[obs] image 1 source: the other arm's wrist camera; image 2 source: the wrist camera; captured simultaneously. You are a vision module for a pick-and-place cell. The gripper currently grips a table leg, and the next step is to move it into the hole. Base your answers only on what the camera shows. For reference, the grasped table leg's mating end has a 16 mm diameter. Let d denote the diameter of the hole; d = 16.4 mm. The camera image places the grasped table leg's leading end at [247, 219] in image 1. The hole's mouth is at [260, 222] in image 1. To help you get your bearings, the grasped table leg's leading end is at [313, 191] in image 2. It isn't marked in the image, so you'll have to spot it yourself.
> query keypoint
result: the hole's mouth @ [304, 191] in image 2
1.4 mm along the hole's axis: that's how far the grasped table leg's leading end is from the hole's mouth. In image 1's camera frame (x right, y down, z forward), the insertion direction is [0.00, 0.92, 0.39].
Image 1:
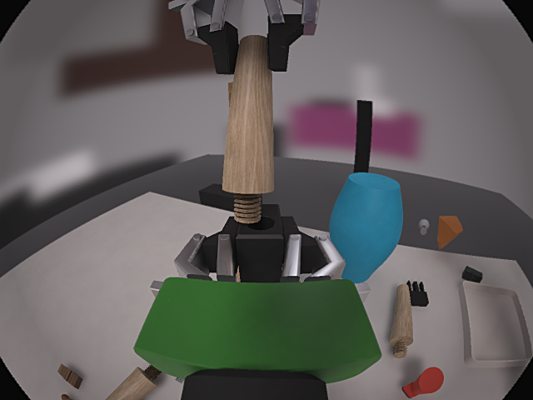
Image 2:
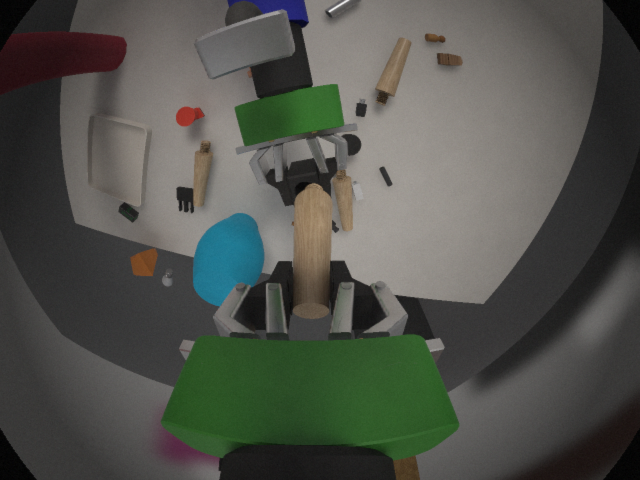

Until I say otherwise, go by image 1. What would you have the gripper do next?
Tilt the table leg's tail end 3° left and 10° towards the camera, pivoting on its tip. Move the table leg 0.0075 m right and 0.0014 m towards the camera. Then push it straight in.
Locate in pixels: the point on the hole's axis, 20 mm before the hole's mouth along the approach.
[260, 189]
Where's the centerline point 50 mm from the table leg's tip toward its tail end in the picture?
[250, 131]
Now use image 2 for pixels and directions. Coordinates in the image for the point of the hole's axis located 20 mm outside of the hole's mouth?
[303, 201]
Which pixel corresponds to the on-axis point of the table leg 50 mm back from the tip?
[312, 233]
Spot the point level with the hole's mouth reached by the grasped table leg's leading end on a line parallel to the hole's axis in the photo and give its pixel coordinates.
[313, 190]
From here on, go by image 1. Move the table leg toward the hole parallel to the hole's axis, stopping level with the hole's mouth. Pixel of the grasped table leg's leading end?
[247, 221]
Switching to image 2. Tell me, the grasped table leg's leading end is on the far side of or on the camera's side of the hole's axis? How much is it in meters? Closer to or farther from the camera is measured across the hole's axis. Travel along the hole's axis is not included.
Camera's side, 0.0011 m
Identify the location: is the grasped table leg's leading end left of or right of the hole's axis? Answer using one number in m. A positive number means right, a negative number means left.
0.0076
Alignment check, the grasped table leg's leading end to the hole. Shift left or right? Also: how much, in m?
Left, 0.0076 m
